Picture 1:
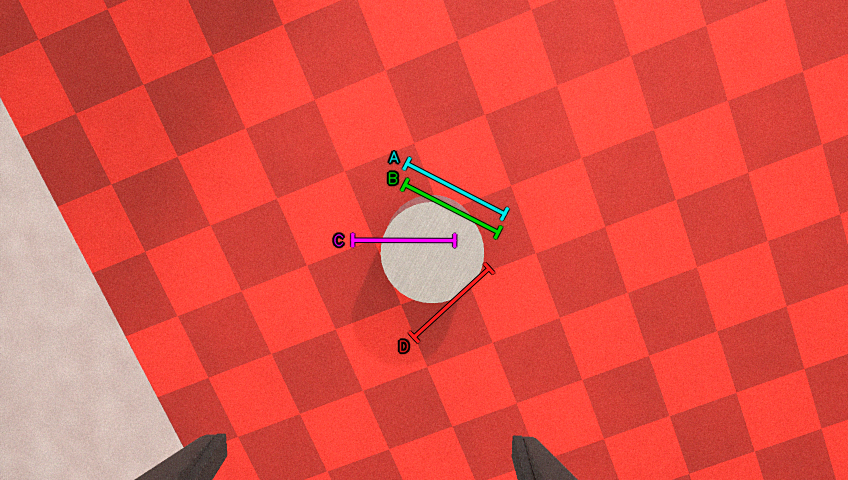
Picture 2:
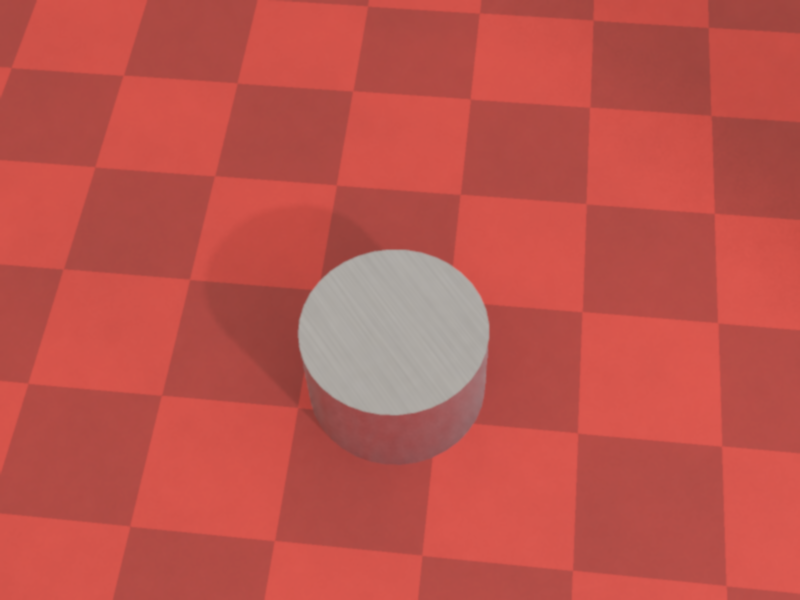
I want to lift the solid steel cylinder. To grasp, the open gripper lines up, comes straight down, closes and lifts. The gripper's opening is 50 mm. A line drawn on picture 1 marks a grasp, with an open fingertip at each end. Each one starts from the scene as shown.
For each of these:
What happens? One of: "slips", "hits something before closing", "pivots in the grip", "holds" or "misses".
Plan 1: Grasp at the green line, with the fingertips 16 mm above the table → slips
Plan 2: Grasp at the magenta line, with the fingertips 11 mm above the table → hits something before closing
